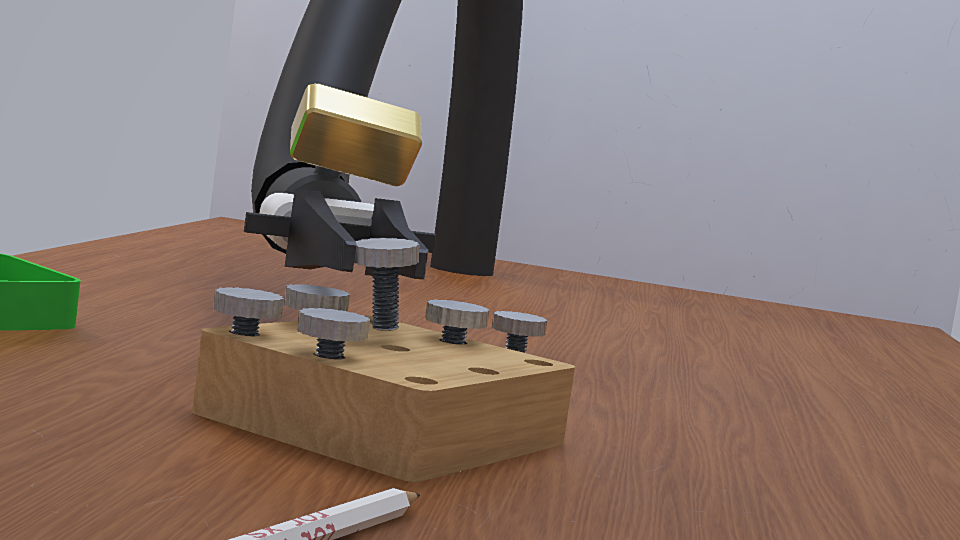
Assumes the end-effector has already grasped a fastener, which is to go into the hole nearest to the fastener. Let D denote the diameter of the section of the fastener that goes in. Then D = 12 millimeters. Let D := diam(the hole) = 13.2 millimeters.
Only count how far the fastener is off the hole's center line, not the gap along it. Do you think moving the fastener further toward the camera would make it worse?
No
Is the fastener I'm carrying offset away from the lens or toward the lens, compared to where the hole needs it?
It's offset away from the lens.
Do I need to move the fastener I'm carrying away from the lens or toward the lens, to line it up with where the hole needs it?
I need to move it toward the lens.
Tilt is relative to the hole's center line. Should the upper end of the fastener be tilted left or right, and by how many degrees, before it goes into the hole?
Right, 7 degrees
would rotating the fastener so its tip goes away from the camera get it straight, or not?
no
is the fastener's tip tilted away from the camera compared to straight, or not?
yes
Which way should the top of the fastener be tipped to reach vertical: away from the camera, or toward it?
away
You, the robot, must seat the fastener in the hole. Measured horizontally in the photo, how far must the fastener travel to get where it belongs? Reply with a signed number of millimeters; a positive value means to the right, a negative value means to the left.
+5.4 mm
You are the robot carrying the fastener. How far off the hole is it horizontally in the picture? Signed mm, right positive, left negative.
-5.4 mm
